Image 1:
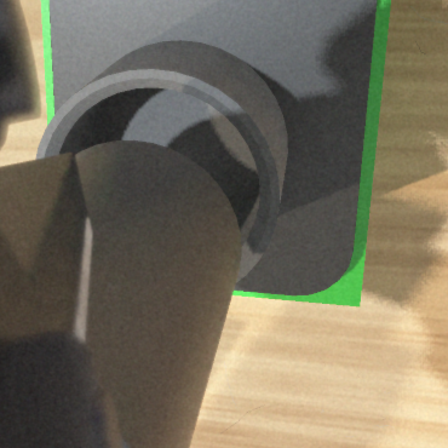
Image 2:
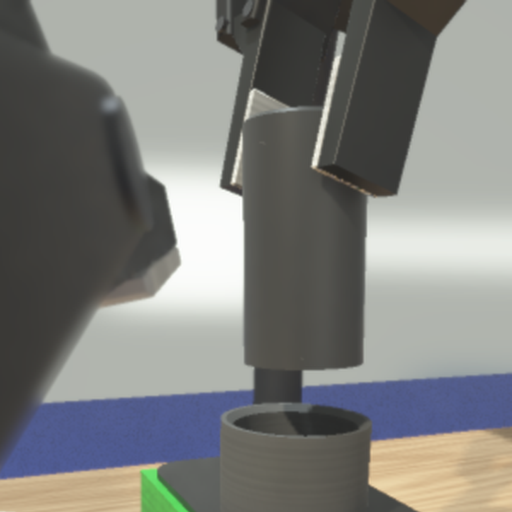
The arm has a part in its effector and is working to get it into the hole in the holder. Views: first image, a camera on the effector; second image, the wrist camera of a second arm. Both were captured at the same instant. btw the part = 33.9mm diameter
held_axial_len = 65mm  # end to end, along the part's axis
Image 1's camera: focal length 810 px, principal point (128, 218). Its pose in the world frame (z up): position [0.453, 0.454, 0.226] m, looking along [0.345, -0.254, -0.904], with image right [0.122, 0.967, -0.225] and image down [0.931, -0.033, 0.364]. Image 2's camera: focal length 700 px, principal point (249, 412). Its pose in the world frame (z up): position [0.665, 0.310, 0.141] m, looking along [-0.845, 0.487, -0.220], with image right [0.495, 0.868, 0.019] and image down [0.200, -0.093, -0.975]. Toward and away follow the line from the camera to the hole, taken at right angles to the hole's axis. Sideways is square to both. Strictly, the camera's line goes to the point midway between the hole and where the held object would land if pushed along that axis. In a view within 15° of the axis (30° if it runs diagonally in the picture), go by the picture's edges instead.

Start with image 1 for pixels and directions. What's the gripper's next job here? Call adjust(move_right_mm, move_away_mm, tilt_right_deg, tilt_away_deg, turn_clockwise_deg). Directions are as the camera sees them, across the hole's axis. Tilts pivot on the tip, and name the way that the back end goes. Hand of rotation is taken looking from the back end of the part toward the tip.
adjust(-1.5, -1.9, 2, 2, 0)
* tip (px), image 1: (134, 244)
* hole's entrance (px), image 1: (152, 194)
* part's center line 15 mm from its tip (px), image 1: (109, 282)
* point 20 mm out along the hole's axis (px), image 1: (126, 238)
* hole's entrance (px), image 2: (296, 418)
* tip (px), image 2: (303, 362)
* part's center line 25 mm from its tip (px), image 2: (303, 273)
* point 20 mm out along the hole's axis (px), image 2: (298, 350)
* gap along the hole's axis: 16.9 mm
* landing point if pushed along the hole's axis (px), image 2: (301, 420)
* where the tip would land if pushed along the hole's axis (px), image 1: (154, 207)

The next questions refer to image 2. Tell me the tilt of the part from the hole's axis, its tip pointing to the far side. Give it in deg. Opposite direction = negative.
-1.8
